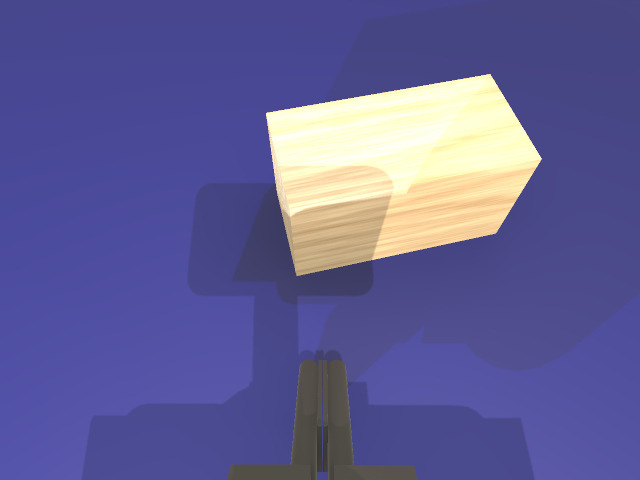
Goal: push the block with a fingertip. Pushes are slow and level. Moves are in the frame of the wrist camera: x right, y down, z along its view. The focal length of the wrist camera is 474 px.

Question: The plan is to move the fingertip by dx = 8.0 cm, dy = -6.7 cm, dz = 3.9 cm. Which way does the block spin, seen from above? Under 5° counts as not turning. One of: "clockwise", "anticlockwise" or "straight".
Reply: anticlockwise
